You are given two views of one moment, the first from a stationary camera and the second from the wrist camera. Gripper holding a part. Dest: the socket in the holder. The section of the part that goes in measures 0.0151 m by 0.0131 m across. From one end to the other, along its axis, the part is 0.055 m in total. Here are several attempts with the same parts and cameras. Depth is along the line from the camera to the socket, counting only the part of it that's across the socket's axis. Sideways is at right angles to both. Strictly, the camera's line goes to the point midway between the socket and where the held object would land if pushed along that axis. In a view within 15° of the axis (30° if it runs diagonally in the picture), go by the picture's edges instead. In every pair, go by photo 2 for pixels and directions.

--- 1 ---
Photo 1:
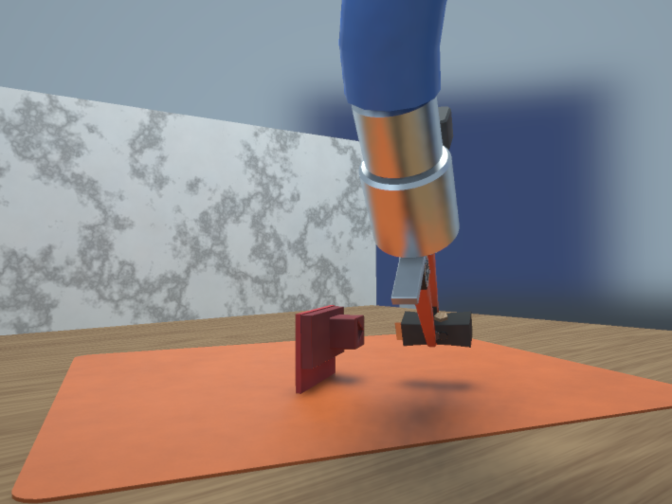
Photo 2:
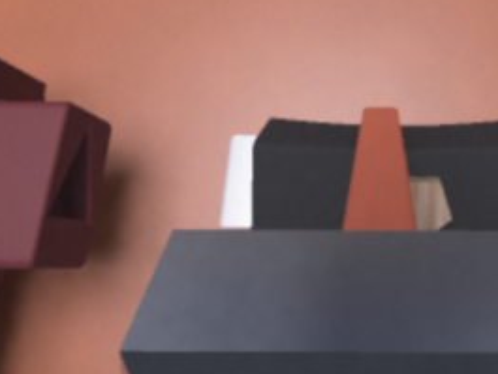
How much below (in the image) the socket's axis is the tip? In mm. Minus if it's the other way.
-0.5
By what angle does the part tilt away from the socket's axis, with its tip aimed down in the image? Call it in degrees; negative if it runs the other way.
0
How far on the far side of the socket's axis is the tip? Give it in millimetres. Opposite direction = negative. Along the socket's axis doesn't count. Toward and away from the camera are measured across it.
-3.3

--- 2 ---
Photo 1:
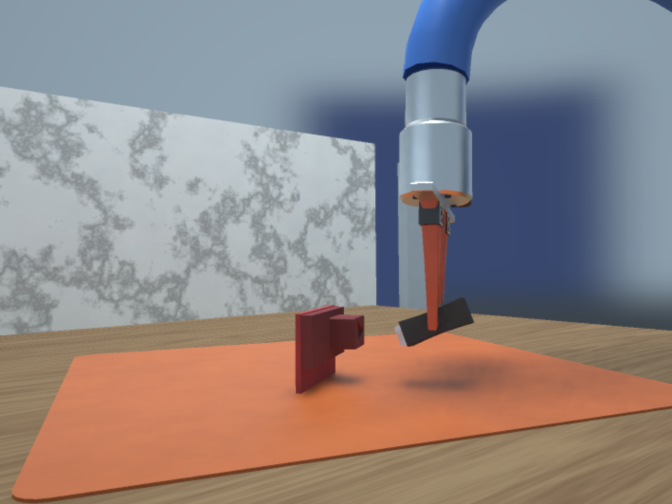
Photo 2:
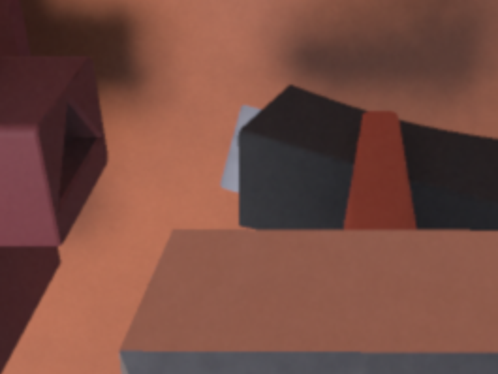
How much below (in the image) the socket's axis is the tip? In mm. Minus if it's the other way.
-0.5
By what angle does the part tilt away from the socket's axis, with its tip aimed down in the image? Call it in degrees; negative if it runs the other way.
-13
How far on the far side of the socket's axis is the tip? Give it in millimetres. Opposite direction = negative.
+3.1

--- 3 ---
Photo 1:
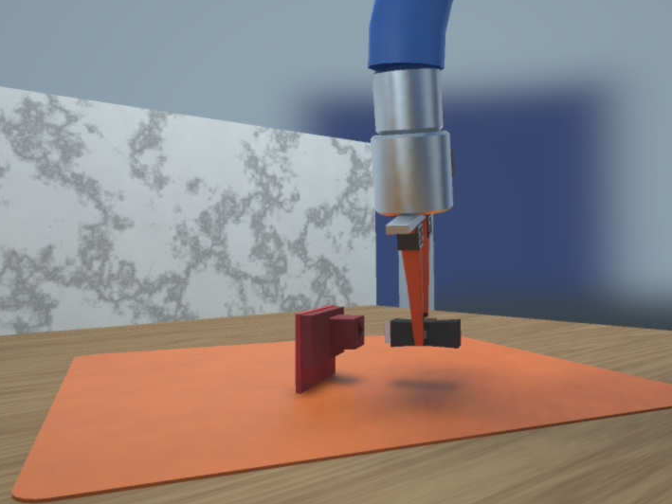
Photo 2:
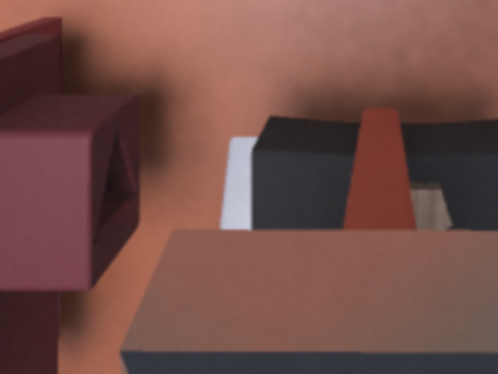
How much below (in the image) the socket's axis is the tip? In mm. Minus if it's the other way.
+0.2
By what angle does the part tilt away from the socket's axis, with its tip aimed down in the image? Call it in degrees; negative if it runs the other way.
0
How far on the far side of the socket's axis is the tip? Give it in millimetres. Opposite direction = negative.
-0.2

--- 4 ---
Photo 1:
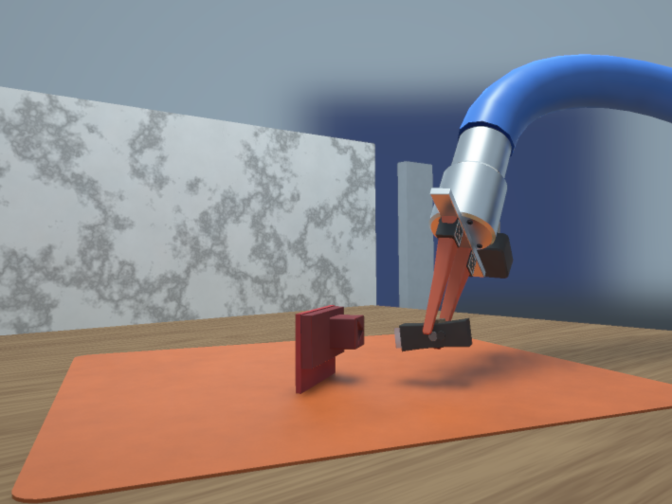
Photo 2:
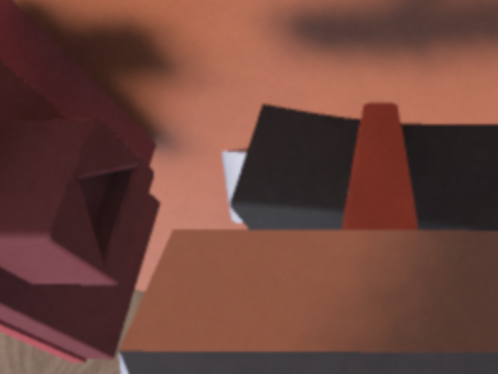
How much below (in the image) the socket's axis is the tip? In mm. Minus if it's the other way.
-5.0
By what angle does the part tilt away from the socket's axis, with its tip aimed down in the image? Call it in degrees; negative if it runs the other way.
-6

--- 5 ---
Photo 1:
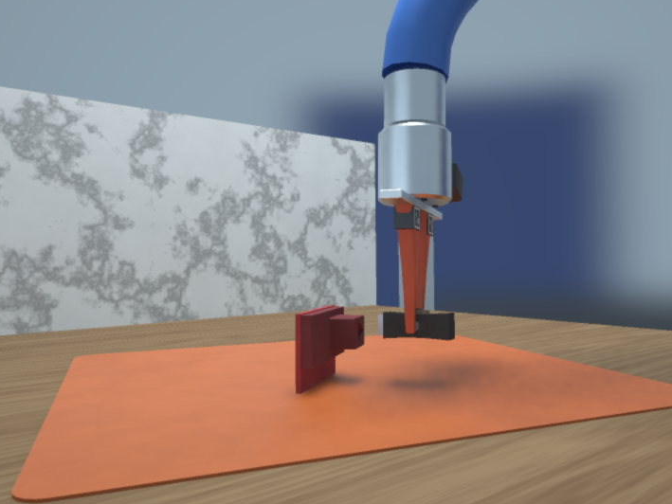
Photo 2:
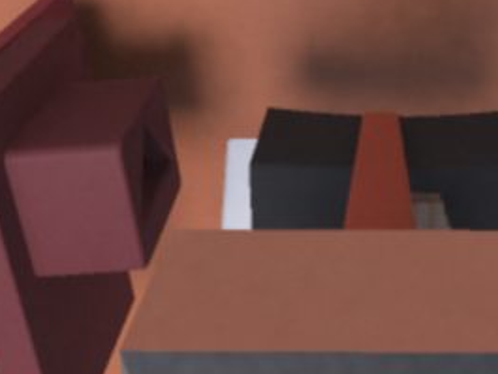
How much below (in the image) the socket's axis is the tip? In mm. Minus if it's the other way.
+3.4
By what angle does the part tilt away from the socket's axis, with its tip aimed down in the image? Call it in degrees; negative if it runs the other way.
-4
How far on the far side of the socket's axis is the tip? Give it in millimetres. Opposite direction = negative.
-4.8

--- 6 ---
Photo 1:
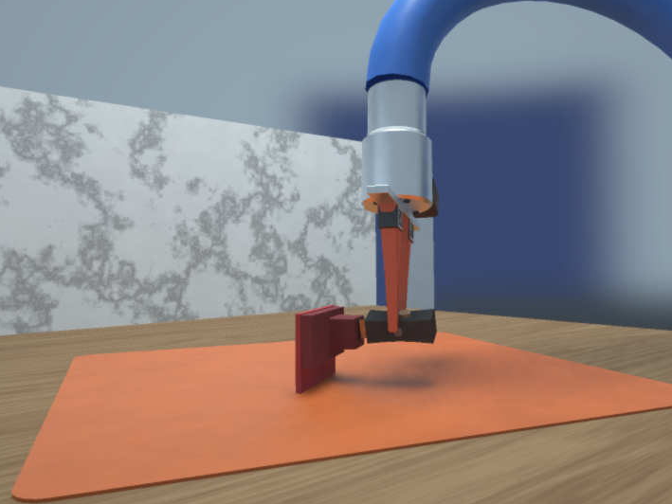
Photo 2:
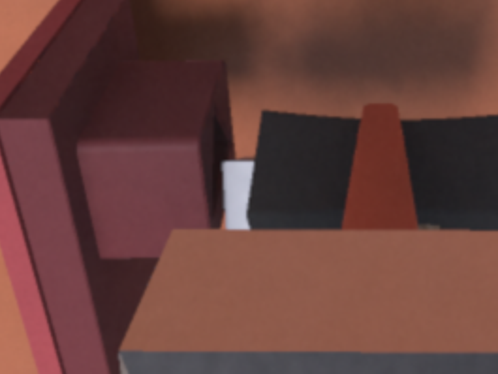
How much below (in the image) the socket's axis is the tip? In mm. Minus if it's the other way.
+5.4
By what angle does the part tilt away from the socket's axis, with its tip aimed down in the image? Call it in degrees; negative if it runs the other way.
-1
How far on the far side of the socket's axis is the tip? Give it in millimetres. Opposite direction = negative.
-1.0
